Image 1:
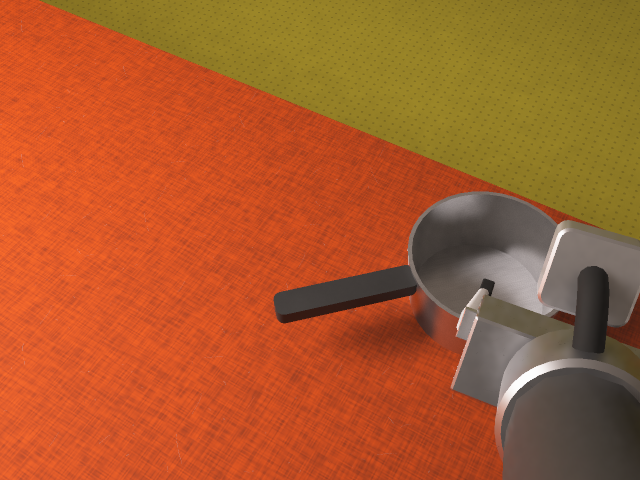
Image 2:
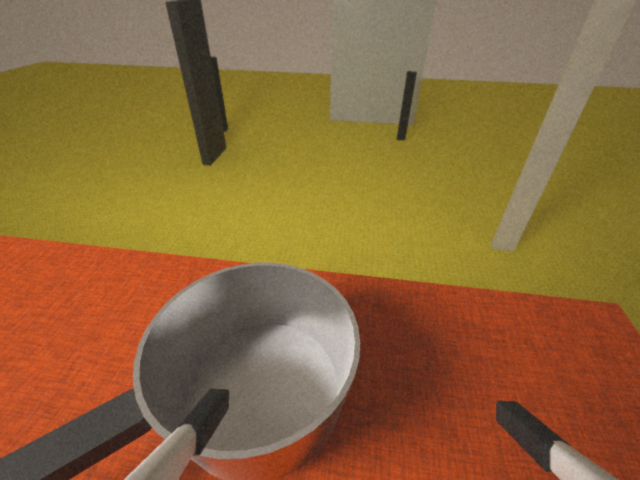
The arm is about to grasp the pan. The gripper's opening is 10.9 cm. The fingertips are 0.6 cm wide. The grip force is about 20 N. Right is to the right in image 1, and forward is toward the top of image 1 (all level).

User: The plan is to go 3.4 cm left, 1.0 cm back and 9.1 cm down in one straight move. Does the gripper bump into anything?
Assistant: No
